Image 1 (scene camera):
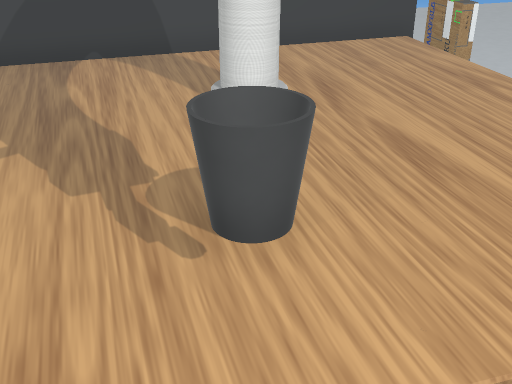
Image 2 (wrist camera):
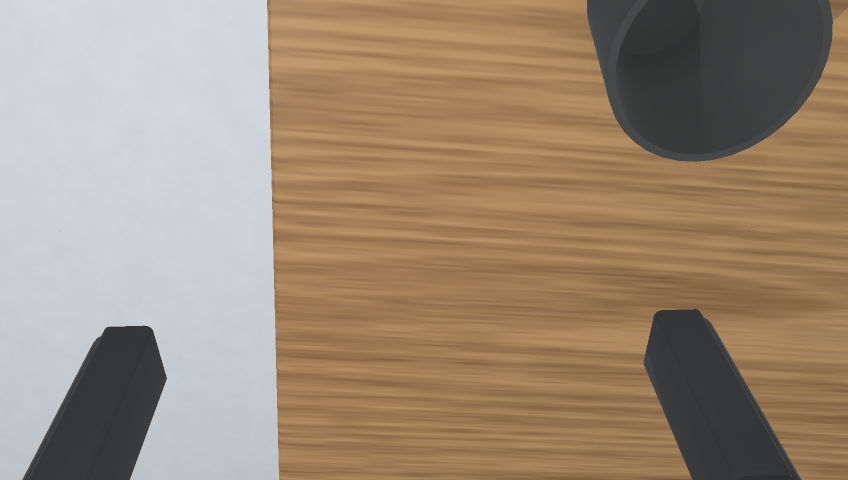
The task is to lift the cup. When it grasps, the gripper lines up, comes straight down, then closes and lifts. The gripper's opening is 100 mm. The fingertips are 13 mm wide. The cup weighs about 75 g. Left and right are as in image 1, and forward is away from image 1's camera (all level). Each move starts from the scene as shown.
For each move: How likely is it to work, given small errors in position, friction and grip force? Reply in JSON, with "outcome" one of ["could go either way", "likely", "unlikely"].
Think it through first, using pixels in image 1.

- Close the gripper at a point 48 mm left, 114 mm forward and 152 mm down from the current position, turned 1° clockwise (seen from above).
Open fingertips: [229, 80] and [285, 124]
Their height above the table: 94 mm
Way in: clear.
Between the pads: nothing. They close 3 mm short of it.
Answer: {"outcome": "unlikely"}

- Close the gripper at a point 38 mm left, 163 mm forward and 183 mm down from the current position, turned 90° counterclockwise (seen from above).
Open fingertips: [205, 127] and [324, 110]
Their height above the table: 63 mm
Way in: a finger hits the cup at [202, 93].
Answer: {"outcome": "unlikely"}
